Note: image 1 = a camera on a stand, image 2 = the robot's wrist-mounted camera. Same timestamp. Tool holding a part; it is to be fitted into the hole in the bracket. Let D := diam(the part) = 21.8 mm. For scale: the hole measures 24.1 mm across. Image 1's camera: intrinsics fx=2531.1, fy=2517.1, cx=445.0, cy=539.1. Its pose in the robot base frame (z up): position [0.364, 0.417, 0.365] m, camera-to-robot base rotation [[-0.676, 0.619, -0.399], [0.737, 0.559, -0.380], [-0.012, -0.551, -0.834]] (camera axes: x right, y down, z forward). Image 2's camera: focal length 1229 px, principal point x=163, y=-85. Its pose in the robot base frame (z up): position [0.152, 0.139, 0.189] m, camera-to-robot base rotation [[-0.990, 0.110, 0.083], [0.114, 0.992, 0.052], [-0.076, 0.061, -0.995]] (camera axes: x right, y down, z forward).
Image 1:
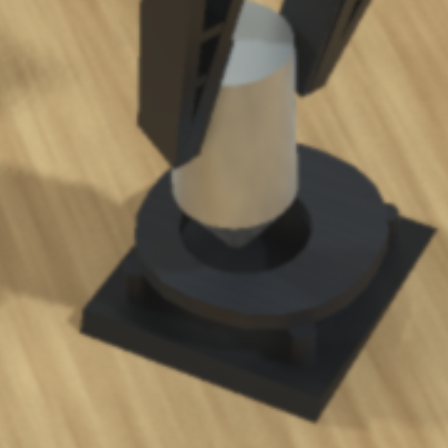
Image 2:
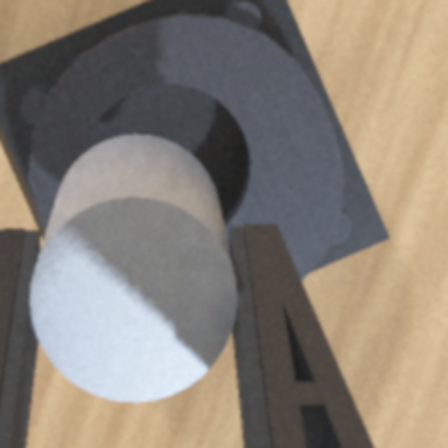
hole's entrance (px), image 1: x=245, y=226
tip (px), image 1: x=237, y=237
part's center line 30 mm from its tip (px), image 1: x=231, y=112
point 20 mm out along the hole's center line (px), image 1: x=242, y=145
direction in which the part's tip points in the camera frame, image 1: [-0.03, 0.62, 0.78]
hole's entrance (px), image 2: x=167, y=166
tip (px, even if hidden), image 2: x=138, y=192
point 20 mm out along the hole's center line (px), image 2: x=169, y=202
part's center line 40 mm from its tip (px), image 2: x=134, y=282
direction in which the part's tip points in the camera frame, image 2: [-0.01, -0.02, 1.00]
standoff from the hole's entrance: 2.2 mm
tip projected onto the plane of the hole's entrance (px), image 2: x=138, y=188
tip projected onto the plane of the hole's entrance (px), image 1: x=238, y=246

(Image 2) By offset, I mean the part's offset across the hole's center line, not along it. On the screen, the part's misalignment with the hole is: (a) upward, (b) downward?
(b) downward

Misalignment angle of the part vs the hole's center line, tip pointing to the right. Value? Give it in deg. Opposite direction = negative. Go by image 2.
0

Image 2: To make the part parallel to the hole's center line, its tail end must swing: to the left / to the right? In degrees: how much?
0°

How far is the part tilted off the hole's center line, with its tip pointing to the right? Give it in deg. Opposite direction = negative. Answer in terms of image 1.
0
